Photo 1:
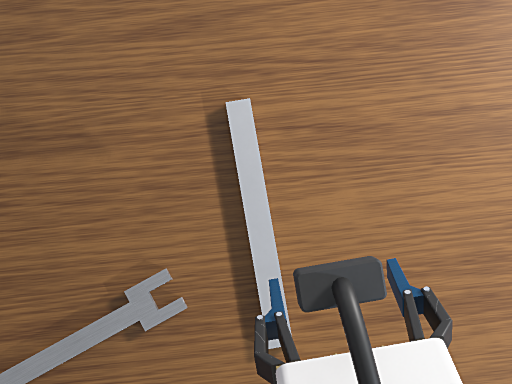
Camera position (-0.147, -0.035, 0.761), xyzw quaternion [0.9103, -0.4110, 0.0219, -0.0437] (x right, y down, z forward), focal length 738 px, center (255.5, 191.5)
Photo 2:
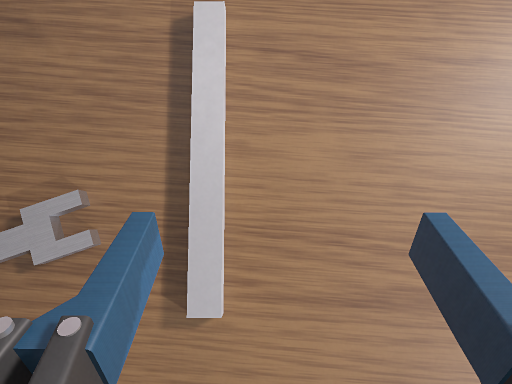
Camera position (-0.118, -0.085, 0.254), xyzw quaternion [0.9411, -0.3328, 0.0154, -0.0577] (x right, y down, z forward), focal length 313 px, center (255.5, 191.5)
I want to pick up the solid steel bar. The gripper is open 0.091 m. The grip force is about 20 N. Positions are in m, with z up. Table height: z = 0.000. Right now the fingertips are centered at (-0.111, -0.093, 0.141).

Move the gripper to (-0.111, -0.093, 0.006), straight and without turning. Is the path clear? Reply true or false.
false

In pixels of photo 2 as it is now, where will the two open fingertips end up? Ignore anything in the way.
(213, 231) and (329, 231)

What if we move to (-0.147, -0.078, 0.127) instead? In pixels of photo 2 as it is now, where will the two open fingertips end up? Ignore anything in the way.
(76, 262) and (304, 263)

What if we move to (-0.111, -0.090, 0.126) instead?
(167, 228) and (391, 229)
